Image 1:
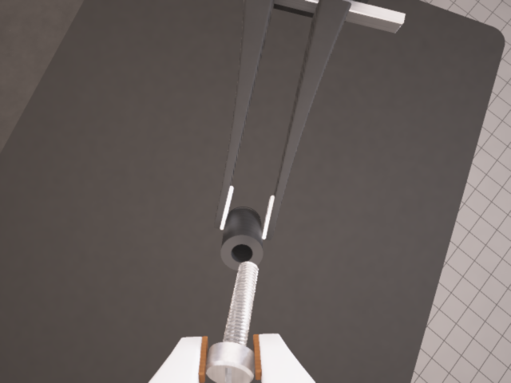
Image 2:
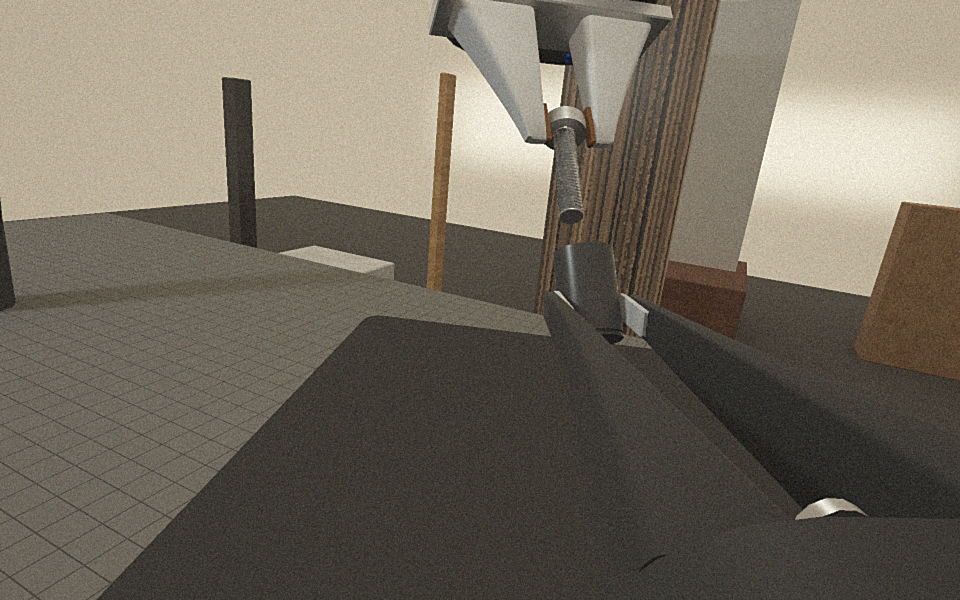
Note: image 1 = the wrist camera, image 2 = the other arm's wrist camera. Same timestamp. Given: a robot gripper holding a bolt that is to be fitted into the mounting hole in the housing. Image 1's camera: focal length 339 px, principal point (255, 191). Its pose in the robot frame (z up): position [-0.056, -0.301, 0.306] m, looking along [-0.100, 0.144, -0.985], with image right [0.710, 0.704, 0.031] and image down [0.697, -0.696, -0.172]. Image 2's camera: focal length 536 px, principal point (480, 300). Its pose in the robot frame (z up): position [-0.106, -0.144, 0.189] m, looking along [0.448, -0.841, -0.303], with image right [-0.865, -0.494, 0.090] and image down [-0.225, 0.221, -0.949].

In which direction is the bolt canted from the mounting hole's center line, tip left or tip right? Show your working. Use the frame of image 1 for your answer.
Tip at (248, 267)
30 mm back along its center line: (235, 337)
If it were straight, that would be at (248, 323)
The difference has a component of 12.5 px left
At about 3.06 px/mm, that's 12.5 / 3.06 = 4.1 mm
Its back end leans asin(4.1 / 30) = 8° that way, so its tip points right
Final answer: right
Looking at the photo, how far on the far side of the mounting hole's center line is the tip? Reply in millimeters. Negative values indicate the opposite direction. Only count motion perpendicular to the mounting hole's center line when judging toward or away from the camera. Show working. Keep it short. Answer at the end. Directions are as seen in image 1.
Image 1: tip at (248, 267), mounting hole at (241, 253)
Image 2: tip at (571, 216), mounting hole at (582, 252)
Let g be the gap along the axis, d the offset away from image 1's camera, and s the offset to the right in image 1
s ≈ 3.0 mm
In image 1 it looks 5.6 mm out along the axis: 0.55 g + 0.83 d - 0.01 s = 5.6
In image 2 it looks 11.3 mm out along the axis: 0.95 g - 0.28 d + 0.14 s = 11.3
Solving: g = 11.3 mm, d = -0.7 mm
Final answer: -0.7
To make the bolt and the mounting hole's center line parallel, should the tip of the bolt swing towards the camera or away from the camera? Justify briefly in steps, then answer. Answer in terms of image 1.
If it were straight, the bolt would be seen about 36° from end-on
It's seen about 50° from end-on
Its back end leans 50 - 36 = 14° away from the camera, so its tip points towards the camera
Final answer: away
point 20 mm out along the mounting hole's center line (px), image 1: (240, 283)
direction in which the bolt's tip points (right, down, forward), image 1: [0.13, -0.60, 0.79]
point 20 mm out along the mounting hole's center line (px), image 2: (576, 193)
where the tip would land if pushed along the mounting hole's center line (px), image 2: (574, 250)
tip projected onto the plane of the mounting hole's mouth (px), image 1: (248, 252)
